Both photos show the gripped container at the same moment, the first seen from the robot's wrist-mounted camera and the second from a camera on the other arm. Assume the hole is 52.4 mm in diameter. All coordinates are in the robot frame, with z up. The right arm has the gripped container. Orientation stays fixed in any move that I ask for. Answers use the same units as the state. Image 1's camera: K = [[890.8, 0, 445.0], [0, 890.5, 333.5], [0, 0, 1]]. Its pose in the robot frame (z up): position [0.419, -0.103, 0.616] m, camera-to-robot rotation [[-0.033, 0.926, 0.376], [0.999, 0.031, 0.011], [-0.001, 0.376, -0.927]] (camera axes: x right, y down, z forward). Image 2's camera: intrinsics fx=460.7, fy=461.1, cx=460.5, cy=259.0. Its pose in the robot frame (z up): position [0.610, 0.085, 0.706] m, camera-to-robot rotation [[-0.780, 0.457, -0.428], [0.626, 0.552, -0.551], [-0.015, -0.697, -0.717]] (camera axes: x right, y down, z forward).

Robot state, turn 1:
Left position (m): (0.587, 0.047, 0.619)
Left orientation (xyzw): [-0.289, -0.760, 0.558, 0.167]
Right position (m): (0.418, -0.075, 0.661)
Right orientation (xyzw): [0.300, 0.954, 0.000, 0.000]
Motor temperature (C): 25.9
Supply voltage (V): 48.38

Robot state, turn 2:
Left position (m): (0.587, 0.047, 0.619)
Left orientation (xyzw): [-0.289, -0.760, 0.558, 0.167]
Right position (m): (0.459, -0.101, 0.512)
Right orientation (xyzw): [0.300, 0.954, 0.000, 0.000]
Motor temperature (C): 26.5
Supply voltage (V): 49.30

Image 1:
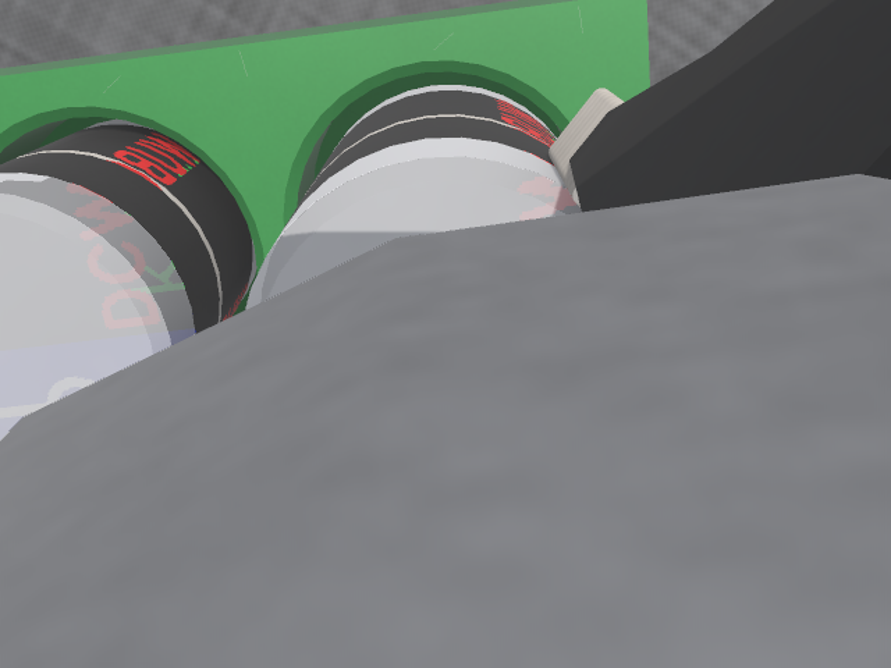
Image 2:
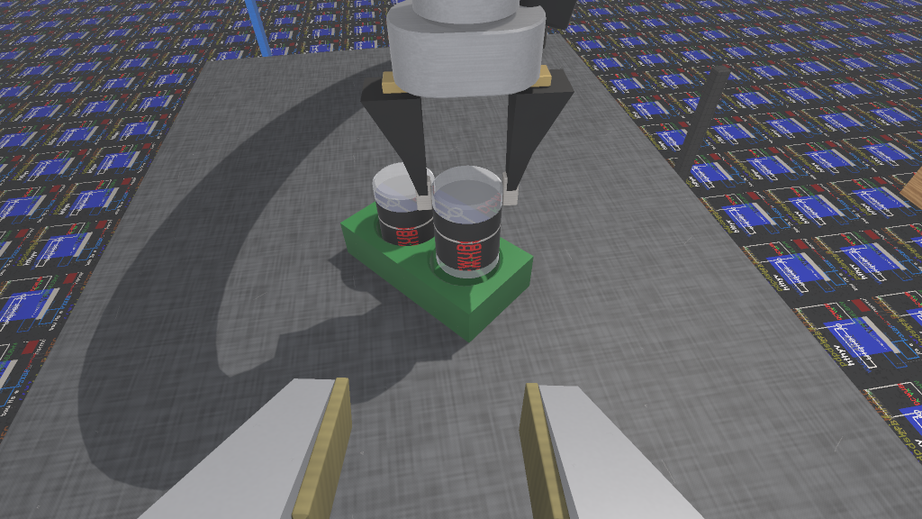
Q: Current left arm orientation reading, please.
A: [-0.289, -0.760, 0.558, 0.167]

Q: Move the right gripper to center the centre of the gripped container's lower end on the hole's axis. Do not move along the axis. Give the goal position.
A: (0.461, -0.102, 0.512)
